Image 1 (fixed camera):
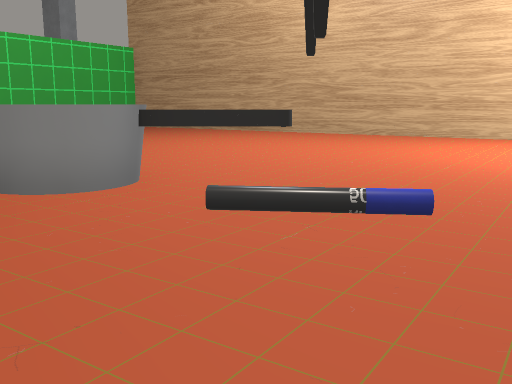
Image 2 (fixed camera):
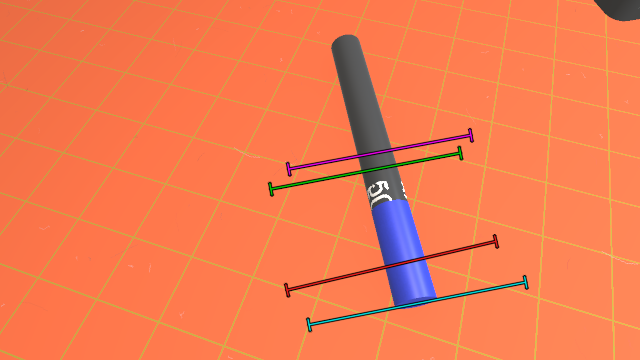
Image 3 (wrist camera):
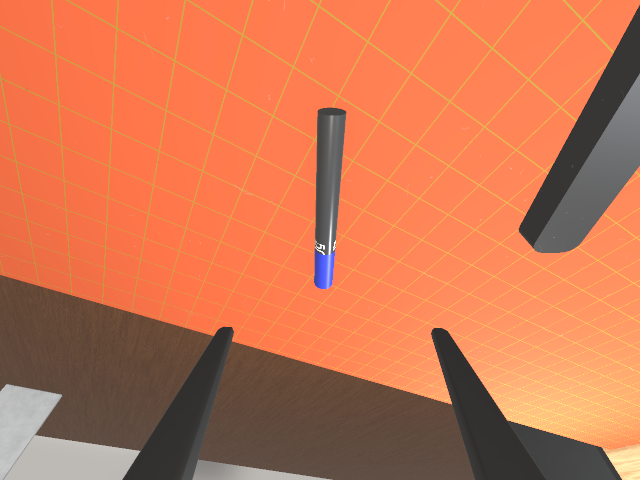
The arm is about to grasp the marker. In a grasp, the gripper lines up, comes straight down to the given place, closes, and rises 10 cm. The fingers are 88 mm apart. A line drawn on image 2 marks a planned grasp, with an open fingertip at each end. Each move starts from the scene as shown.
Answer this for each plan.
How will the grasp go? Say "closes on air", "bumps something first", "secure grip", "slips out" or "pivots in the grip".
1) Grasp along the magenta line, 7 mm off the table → secure grip
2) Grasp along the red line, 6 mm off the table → secure grip
